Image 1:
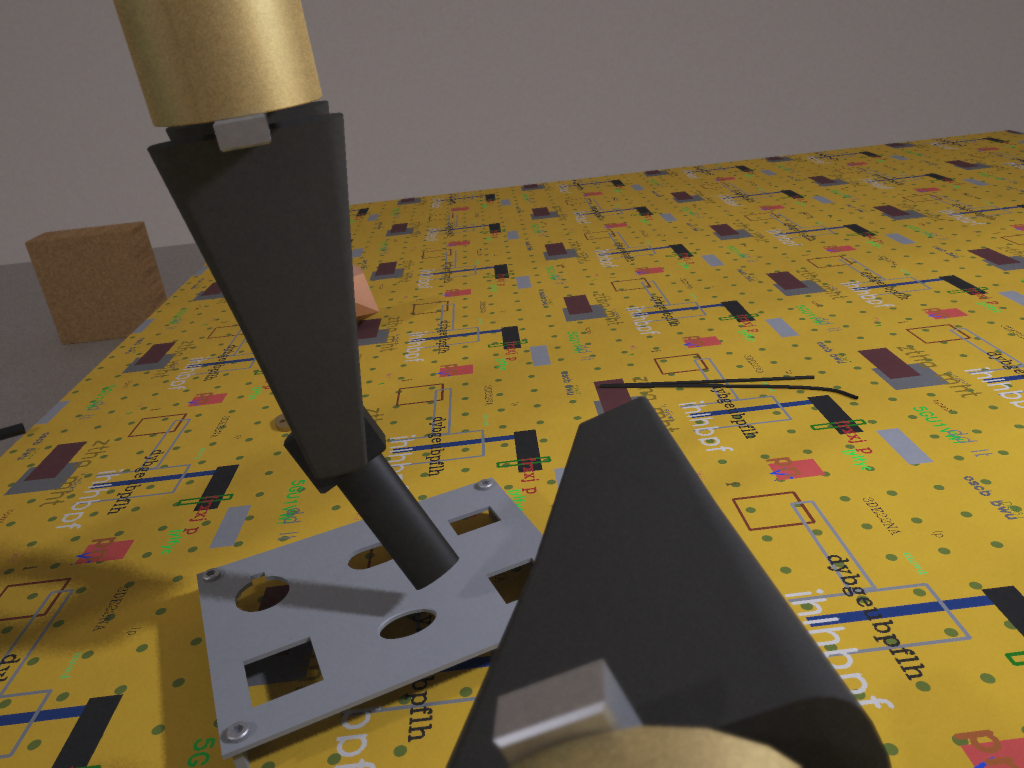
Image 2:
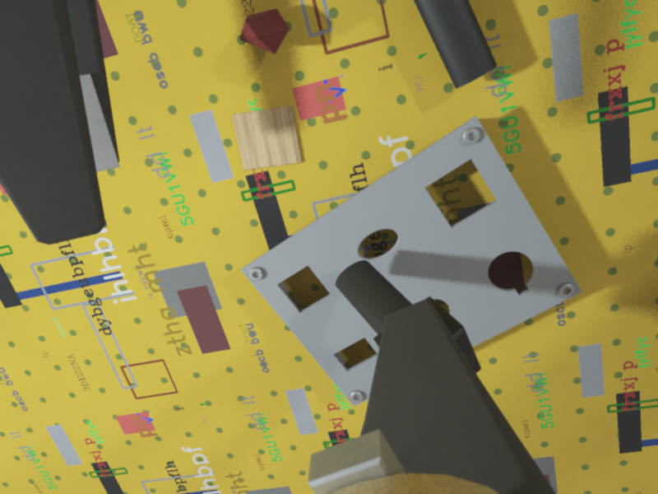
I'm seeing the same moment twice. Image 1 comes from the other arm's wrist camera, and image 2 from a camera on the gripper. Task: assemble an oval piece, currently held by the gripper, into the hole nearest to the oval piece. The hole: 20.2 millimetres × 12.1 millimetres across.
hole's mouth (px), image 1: (407, 622)
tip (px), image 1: (437, 573)
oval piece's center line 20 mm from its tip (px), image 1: (403, 528)
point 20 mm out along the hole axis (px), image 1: (397, 576)
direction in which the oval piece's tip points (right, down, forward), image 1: [0.56, 0.81, 0.16]
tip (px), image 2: (352, 274)
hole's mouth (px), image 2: (378, 244)
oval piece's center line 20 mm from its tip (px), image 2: (374, 298)
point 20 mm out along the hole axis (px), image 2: (377, 263)
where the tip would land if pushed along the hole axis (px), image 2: (353, 259)
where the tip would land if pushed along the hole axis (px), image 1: (443, 608)

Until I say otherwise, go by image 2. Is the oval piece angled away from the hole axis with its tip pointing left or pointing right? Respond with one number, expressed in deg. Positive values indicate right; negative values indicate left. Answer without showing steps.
-30.7

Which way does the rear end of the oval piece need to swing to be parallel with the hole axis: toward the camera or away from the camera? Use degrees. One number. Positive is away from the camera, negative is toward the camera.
-5.7

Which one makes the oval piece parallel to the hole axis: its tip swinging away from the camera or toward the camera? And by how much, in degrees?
away, 5.7°

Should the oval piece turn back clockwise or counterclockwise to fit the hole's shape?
counterclockwise

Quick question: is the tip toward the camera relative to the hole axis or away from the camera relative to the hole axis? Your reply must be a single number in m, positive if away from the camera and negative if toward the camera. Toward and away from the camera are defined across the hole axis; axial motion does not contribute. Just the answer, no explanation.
0.0084

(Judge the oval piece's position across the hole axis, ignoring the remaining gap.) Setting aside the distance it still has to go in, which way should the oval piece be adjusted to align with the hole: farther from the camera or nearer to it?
Nearer

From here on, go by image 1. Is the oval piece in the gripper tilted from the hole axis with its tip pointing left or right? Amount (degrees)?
right, 25.0°
